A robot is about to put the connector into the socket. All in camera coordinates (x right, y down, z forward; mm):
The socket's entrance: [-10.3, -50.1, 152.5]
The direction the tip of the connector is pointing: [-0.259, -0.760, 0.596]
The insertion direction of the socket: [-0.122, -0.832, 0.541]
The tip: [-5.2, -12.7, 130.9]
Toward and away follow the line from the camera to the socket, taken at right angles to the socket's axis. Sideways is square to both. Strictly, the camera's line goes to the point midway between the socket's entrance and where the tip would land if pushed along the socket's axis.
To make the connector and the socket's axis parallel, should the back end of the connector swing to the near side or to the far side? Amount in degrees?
5° to the far side
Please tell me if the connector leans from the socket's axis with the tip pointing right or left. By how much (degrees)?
8° left
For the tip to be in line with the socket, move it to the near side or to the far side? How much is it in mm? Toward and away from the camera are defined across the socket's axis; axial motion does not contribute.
2.3 mm to the near side
